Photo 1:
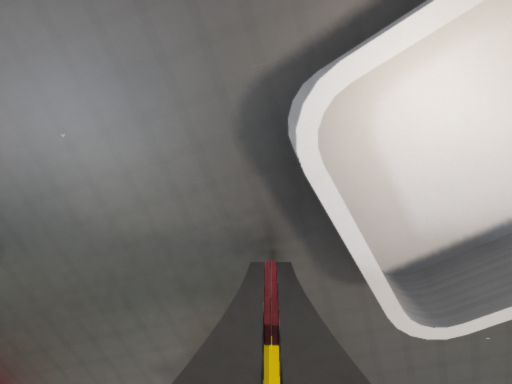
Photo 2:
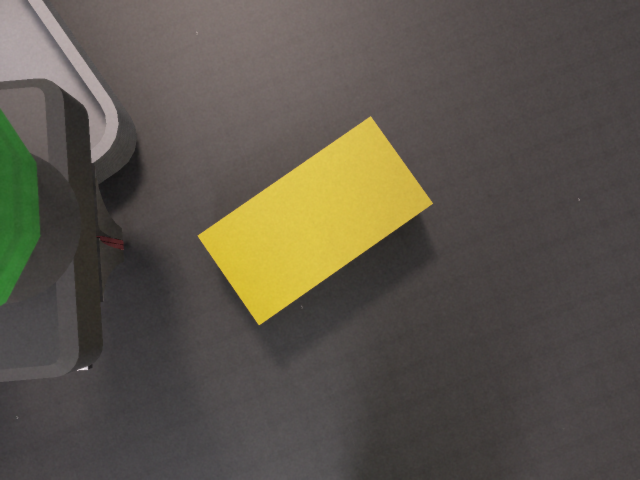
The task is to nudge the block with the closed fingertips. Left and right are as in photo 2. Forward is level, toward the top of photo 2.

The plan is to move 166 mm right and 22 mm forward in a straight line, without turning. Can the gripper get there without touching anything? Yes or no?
No
